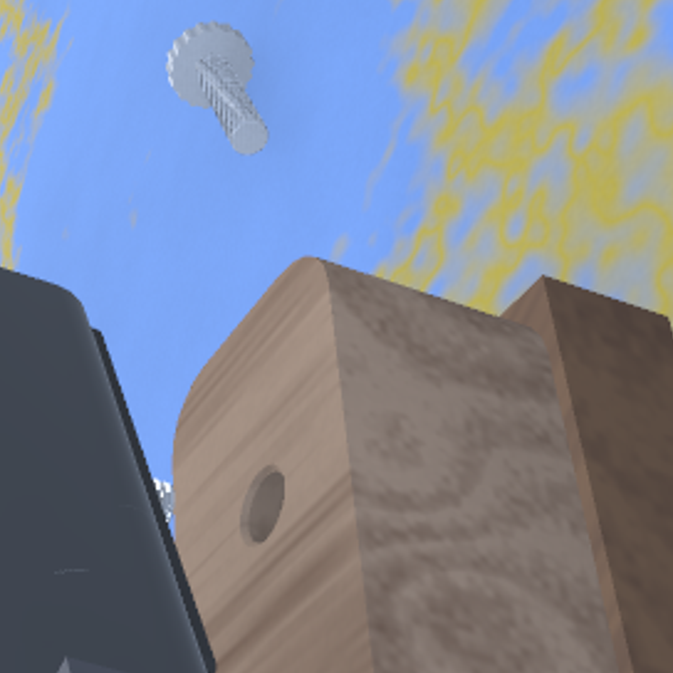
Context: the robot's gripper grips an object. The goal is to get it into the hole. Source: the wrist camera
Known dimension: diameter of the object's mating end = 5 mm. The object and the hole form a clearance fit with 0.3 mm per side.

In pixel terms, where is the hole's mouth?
(261, 505)
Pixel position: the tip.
(161, 514)
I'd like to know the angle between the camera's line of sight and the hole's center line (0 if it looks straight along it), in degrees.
64°
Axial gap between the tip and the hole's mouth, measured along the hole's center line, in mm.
7.0 mm
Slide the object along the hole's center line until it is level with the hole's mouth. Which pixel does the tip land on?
(243, 538)
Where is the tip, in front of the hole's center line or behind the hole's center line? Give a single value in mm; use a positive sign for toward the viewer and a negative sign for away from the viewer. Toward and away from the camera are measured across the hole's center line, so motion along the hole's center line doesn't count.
-1.4
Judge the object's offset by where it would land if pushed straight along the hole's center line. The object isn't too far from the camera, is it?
Yes, it is.
